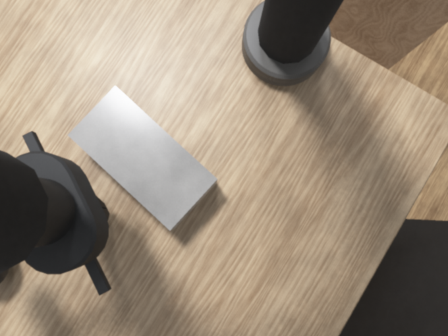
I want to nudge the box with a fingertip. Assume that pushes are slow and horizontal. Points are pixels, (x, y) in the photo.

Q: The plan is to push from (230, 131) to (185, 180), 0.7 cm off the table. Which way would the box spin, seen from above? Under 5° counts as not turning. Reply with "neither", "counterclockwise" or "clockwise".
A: clockwise
